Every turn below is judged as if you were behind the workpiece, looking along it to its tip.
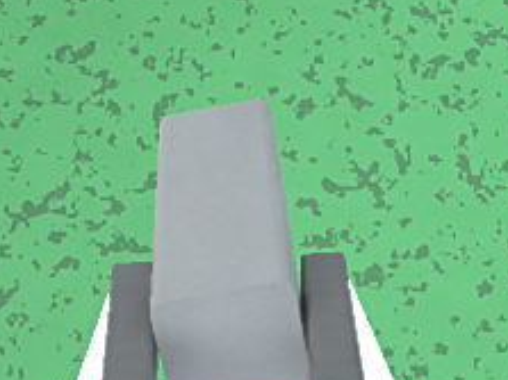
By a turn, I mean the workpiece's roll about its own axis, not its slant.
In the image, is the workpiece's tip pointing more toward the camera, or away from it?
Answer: Away
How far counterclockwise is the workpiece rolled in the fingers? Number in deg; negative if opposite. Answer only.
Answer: 8
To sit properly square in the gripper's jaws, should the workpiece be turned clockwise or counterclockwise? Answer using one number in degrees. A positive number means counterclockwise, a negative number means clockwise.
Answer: -8
